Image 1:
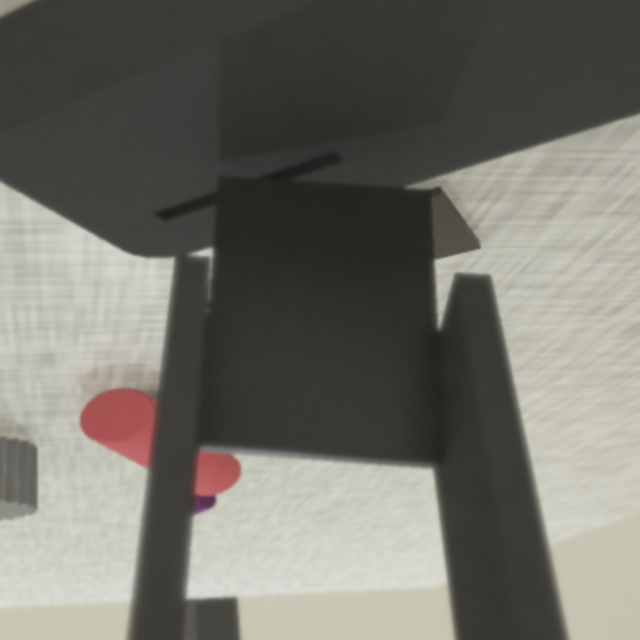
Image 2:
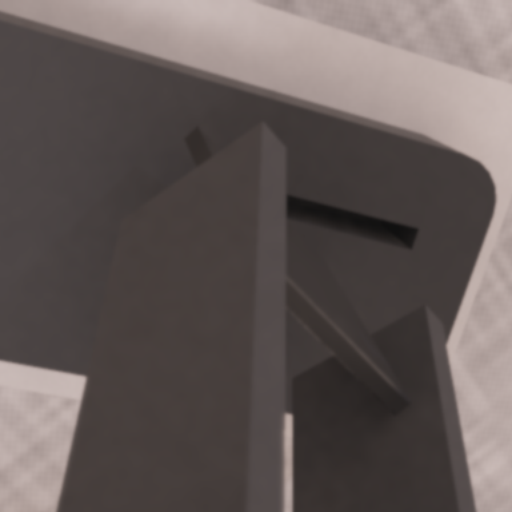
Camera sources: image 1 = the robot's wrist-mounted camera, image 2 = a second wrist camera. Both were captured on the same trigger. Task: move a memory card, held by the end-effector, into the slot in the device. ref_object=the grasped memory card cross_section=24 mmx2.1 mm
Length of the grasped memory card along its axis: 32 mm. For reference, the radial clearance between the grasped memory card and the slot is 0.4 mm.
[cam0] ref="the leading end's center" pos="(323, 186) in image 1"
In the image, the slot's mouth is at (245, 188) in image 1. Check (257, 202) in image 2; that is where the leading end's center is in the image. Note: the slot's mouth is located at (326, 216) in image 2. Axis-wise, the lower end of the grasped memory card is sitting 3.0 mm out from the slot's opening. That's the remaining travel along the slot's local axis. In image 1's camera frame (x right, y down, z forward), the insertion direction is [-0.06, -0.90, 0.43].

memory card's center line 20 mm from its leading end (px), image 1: (321, 346)
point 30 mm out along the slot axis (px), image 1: (268, 434)
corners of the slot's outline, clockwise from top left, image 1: (152, 213), (334, 150), (345, 161), (165, 221)
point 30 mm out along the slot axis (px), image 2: (407, 292)
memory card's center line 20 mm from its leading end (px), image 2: (299, 278)
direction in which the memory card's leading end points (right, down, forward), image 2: [-0.24, -0.49, 0.84]
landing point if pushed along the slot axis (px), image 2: (252, 196)
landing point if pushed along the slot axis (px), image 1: (320, 163)
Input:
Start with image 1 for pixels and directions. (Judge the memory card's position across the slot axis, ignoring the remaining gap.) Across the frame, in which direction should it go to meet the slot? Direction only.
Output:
left
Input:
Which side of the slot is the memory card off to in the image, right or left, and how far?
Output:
Right, 9.0 mm
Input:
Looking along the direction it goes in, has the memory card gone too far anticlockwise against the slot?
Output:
No
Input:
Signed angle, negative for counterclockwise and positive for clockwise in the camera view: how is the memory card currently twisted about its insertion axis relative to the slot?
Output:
31.6°
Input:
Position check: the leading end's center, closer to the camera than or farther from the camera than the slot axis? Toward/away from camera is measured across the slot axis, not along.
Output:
closer
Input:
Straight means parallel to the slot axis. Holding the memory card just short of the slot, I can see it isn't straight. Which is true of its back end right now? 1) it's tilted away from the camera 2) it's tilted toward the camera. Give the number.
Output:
2
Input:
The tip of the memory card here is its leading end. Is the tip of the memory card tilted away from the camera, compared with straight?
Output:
Yes
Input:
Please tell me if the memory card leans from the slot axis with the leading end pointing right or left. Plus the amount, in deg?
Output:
6.9° right
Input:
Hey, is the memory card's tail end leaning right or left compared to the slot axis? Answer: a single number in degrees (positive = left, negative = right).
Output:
6.9
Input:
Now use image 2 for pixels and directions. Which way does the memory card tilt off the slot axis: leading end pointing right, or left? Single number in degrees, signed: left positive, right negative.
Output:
1.0
